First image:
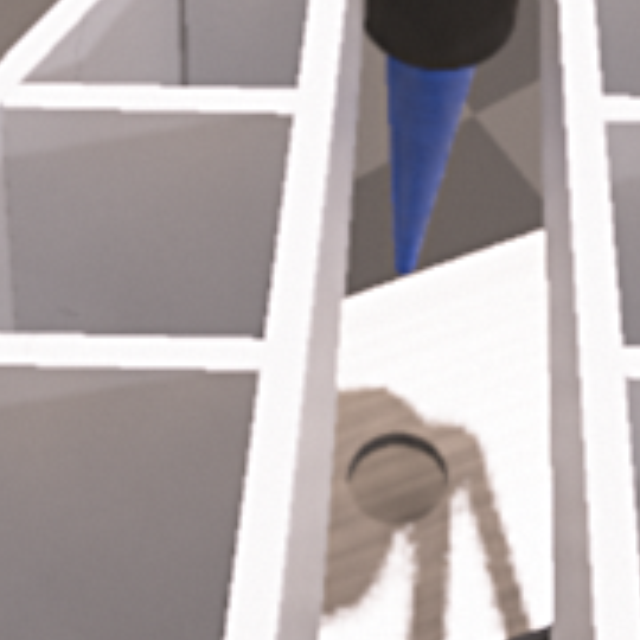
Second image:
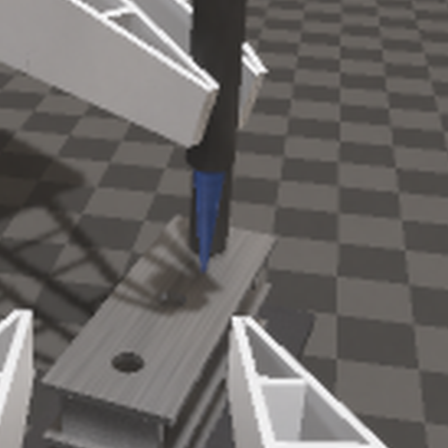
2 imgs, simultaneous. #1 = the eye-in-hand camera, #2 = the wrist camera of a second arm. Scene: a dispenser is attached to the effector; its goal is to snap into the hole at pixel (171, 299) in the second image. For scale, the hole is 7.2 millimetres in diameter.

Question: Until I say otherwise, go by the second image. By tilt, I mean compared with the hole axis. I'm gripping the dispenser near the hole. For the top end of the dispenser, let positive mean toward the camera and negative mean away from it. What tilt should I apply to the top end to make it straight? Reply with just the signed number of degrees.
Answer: -5
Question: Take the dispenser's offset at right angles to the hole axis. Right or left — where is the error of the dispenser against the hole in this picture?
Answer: Right
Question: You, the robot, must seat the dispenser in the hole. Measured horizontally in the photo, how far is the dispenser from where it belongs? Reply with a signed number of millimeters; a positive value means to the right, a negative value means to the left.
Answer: +7.0 mm
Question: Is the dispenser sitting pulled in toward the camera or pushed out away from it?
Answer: Pulled in toward the camera, 6.3 mm.
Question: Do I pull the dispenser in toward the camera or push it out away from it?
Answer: Push it out away from the camera, 6.3 mm.
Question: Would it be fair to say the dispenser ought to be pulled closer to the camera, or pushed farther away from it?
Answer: pushed
